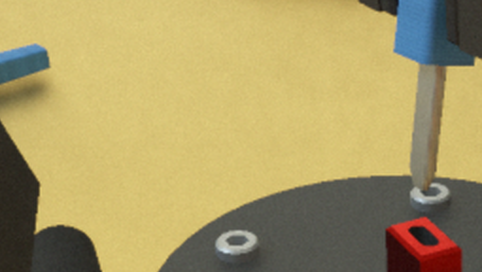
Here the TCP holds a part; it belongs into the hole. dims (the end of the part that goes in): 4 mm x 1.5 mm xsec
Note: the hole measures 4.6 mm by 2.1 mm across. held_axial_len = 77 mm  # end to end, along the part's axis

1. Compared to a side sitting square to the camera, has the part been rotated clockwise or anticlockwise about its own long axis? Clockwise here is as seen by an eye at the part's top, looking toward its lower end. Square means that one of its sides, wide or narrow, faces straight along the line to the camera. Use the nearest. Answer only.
Anticlockwise
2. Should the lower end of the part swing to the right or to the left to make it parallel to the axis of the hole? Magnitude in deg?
Right, 5.3°
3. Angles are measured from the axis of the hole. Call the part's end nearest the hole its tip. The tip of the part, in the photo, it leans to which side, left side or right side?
left
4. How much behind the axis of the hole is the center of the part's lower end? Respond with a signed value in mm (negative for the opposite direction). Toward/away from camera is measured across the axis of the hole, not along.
+2
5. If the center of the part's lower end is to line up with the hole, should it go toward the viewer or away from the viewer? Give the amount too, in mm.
Toward, 2 mm
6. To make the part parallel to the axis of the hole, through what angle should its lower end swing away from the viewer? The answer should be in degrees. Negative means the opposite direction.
+13.0
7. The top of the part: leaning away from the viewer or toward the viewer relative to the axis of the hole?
Away
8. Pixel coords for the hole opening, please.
(423, 235)
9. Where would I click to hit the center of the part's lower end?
(420, 187)
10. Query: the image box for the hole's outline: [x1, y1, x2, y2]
[407, 225, 439, 246]
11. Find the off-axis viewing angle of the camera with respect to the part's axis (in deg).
75.2°
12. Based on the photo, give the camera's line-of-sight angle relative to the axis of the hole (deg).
60.0°
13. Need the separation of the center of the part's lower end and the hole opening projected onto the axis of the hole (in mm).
4 mm
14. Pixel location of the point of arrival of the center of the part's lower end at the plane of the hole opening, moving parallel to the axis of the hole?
(420, 223)
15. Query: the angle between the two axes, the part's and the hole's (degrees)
14.0°
